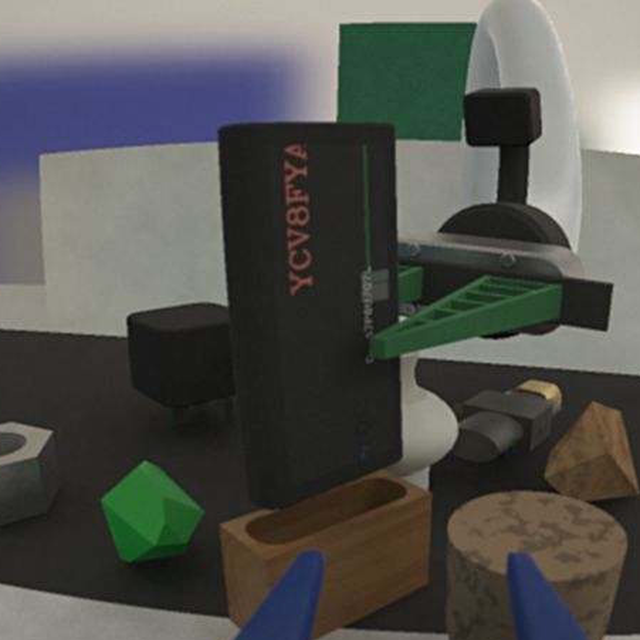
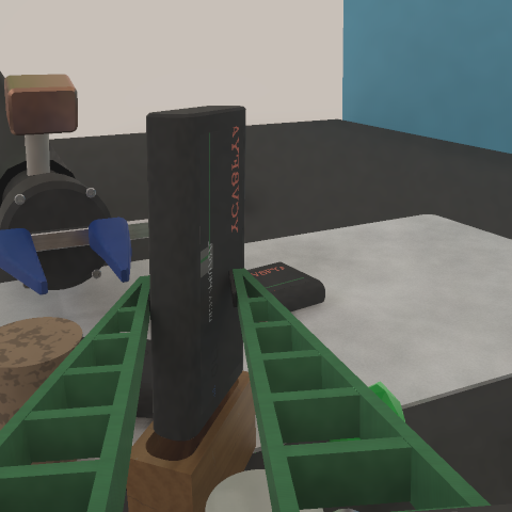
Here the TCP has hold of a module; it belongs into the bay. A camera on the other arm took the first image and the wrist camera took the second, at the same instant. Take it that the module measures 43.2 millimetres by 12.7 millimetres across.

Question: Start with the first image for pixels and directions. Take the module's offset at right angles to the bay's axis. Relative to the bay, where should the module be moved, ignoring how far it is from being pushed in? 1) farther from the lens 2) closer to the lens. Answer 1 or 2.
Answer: 2
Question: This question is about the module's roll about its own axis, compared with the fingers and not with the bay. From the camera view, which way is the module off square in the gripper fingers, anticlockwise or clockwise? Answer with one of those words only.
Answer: clockwise
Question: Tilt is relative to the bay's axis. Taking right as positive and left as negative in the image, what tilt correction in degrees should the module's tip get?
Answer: -3°
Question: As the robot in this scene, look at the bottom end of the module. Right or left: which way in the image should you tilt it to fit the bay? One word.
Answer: left
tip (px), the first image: [329, 477]
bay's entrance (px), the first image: [330, 508]
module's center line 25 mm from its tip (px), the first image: [322, 378]
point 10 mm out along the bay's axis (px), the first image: [329, 470]
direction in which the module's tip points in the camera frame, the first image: [0.02, 0.95, 0.31]
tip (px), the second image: [202, 397]
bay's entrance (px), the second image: [196, 410]
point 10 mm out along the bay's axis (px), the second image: [194, 379]
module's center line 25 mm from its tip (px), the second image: [201, 315]
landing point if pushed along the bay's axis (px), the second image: [203, 417]
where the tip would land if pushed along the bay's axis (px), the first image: [329, 501]
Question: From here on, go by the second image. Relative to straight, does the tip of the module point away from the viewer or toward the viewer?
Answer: toward
